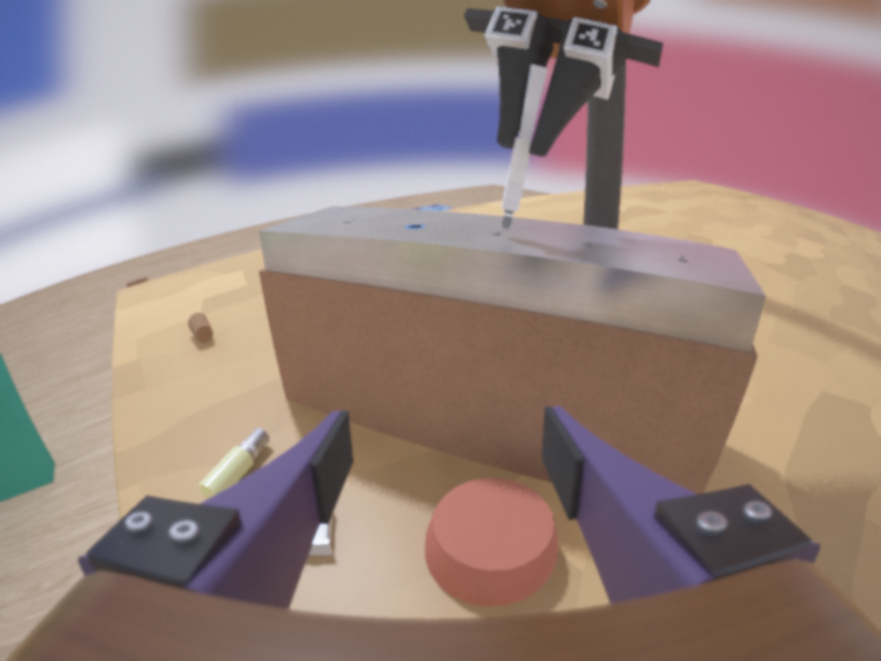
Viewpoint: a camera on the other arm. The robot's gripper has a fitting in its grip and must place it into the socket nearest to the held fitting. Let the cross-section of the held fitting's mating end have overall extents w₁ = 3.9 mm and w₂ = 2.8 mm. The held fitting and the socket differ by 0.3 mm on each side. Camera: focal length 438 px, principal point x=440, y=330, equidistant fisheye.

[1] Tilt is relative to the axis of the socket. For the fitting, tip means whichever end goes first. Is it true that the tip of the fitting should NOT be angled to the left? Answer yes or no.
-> yes
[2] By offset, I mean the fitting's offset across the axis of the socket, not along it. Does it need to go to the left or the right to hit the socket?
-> left
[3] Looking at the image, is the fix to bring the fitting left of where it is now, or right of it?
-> The fix is to bring it left.
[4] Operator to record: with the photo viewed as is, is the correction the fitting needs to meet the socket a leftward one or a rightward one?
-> Leftward
